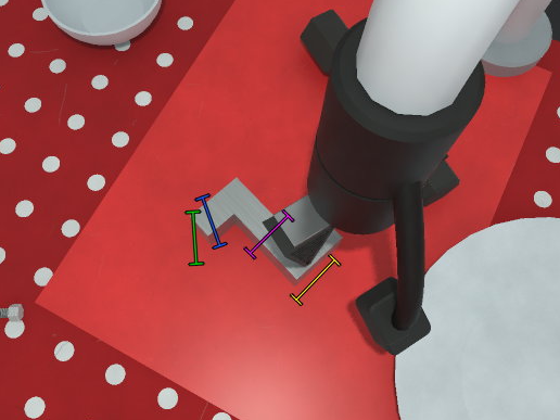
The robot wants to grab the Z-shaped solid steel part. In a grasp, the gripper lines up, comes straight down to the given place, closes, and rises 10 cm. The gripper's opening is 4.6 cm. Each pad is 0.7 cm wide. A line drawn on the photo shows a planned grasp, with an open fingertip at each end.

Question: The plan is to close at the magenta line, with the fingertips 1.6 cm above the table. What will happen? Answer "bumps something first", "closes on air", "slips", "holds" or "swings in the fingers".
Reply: holds
